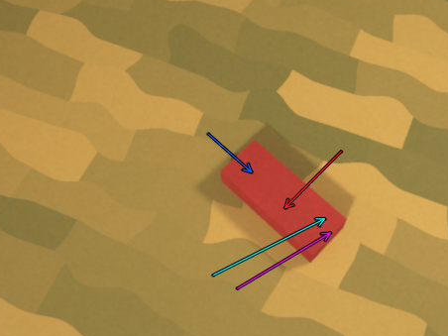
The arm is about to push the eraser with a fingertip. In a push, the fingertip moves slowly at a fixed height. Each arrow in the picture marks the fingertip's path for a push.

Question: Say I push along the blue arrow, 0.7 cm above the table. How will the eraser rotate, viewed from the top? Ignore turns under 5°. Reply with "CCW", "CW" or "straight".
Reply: straight
